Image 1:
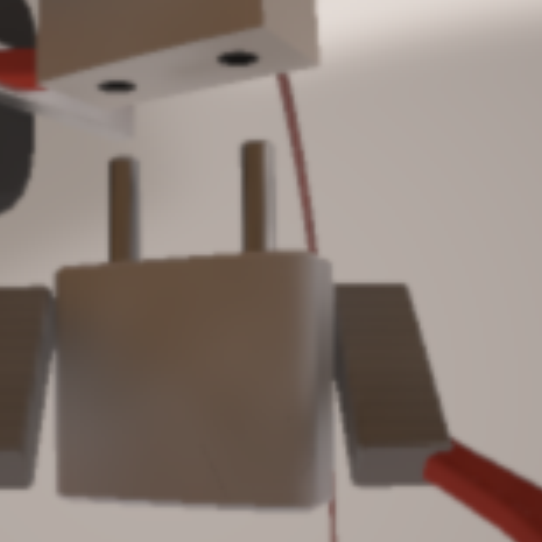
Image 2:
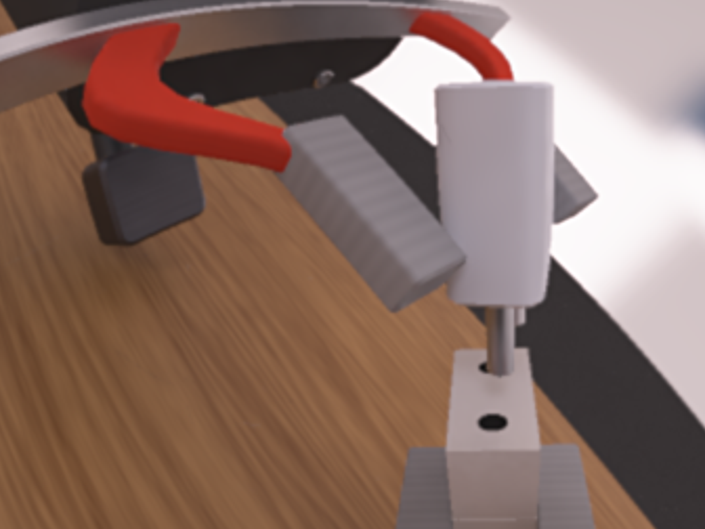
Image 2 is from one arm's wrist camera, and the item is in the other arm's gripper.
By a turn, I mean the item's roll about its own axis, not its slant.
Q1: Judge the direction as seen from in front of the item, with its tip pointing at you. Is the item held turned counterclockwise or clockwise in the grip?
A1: Clockwise
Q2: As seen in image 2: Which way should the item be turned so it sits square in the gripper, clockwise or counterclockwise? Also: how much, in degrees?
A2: Clockwise, 24°
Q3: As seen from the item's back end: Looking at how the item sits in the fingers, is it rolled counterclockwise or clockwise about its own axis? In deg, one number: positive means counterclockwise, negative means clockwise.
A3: 24
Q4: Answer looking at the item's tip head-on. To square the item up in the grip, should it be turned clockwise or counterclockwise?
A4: Counterclockwise
